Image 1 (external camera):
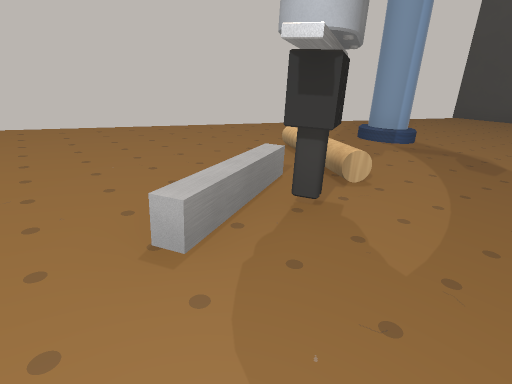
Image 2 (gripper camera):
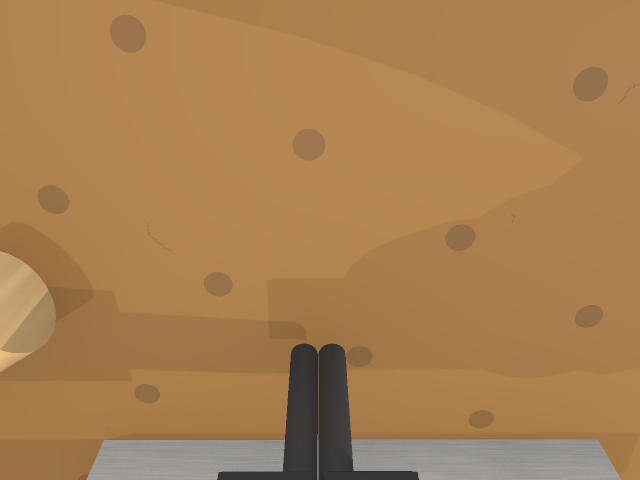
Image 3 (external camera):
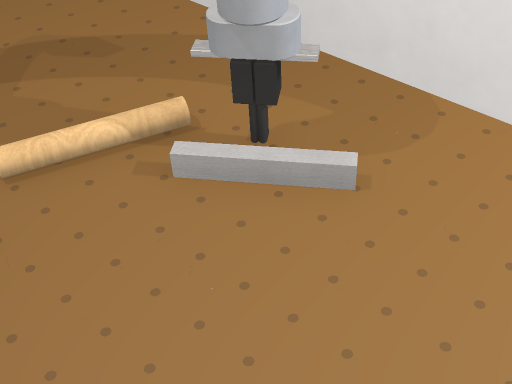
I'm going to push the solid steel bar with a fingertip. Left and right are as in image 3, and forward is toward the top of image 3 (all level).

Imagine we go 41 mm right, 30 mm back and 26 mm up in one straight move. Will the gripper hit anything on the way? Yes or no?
No
